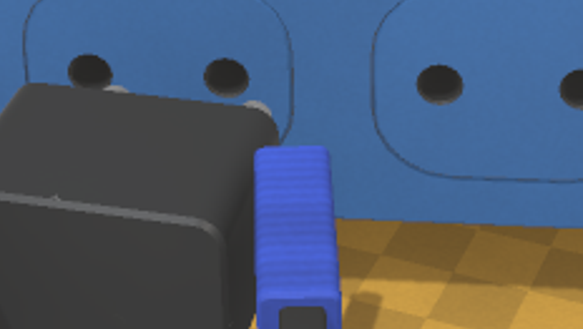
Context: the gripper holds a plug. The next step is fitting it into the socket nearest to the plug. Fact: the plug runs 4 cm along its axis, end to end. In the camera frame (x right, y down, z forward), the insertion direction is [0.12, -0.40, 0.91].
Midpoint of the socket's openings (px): (157, 76)
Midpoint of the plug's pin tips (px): (186, 105)
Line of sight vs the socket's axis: 32°
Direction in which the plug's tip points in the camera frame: [0.26, -0.39, 0.88]
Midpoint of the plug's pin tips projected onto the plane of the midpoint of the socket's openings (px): (198, 66)
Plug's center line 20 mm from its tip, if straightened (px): (160, 192)
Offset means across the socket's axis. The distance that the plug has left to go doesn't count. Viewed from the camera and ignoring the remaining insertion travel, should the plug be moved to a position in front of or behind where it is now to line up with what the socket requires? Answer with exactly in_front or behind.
behind
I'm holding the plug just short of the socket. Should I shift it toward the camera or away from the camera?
I should shift it away from the camera.
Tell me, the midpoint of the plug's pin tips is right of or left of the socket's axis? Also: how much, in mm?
Right, 4.9 mm
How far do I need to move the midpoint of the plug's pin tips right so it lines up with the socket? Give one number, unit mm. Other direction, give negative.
-4.9
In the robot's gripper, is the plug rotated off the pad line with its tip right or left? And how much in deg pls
Right, 15°
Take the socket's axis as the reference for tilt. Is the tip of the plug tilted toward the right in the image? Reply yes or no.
yes
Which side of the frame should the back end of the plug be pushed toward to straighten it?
Right
